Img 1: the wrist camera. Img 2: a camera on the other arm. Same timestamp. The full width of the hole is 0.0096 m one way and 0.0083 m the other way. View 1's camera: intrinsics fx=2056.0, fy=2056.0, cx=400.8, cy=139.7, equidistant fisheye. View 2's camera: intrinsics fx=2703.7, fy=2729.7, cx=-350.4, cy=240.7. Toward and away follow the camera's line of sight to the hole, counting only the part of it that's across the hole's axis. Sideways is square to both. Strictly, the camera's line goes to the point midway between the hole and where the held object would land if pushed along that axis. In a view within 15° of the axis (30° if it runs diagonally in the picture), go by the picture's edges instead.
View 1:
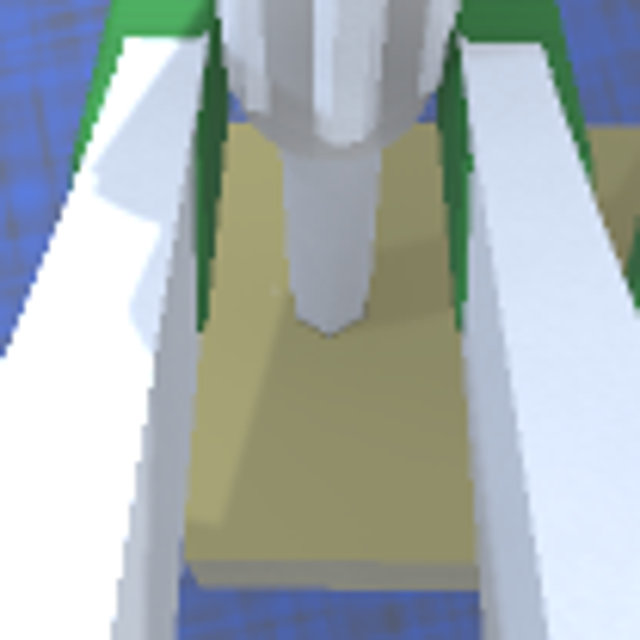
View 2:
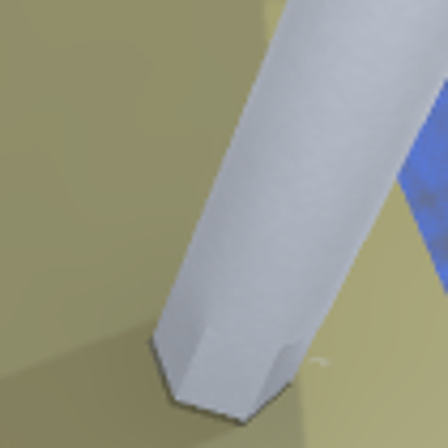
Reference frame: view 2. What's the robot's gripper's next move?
It's lined up and straight, so guide it straight in.
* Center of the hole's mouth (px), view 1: (329,299)
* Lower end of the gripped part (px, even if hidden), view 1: (329,298)
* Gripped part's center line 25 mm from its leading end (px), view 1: (330,242)
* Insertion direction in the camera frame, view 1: [-0.03, 0.31, 0.95]
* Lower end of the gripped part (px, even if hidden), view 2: (220,362)
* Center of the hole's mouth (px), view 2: (219,362)
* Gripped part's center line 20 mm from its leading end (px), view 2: (297,192)
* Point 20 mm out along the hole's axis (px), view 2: (296,193)
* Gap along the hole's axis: 0.2 mm
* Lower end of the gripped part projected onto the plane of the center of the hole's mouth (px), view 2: (220,363)
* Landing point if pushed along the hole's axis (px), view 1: (329,298)
